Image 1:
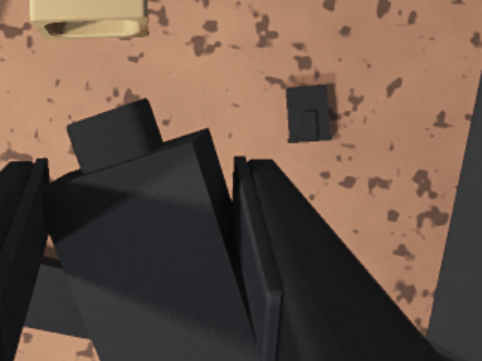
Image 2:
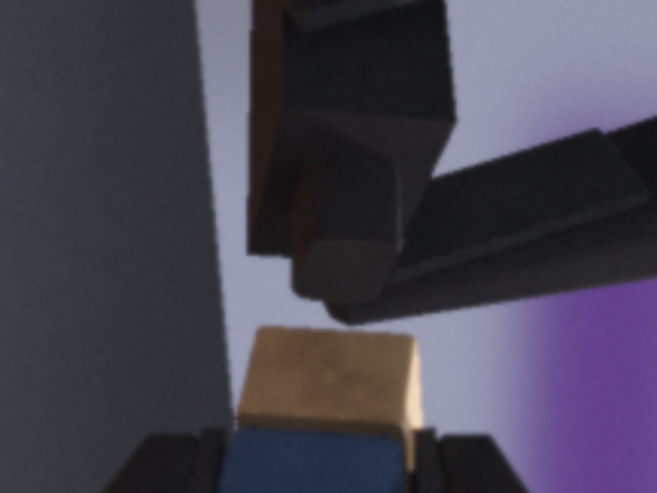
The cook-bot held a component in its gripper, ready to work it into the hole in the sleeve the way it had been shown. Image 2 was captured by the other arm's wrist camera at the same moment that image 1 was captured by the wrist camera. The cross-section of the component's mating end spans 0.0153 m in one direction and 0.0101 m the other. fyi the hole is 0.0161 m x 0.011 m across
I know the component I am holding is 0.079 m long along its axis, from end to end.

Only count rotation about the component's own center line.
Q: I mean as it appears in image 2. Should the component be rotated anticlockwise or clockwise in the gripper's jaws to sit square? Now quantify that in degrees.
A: Anticlockwise, 14.7 degrees
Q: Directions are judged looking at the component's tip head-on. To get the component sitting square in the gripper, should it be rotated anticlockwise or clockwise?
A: Anticlockwise
